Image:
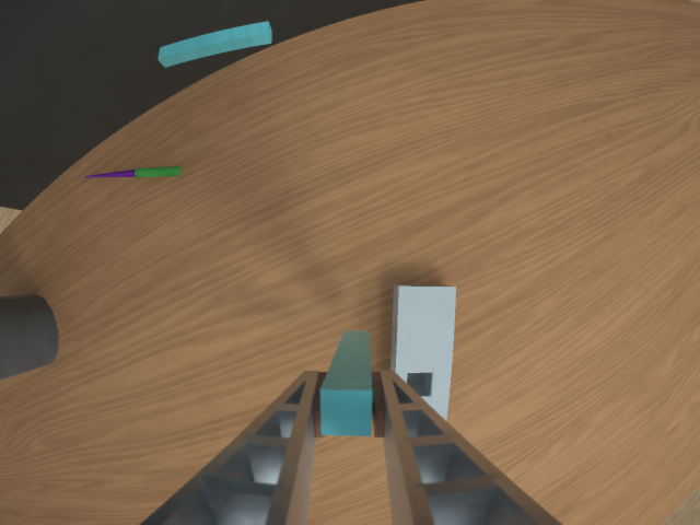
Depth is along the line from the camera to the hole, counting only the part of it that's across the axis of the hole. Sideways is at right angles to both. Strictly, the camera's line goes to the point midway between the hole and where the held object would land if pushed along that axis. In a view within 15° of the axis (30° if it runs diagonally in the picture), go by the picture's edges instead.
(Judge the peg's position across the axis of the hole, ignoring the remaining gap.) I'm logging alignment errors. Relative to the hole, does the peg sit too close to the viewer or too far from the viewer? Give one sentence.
It sits too close to the viewer.

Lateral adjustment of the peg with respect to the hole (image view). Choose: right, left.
Right

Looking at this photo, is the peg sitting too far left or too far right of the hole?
It's sitting too far left.

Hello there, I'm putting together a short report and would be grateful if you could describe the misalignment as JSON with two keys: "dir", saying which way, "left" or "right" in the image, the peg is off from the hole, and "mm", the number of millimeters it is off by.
{"dir": "left", "mm": 20.9}

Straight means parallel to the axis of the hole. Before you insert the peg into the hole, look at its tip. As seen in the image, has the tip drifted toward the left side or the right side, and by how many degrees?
The right side, 2 degrees

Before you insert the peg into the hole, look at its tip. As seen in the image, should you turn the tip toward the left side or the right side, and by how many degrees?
The left side, 2 degrees

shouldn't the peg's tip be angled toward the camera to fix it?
yes

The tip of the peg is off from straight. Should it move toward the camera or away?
toward

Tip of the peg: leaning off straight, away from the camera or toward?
Away
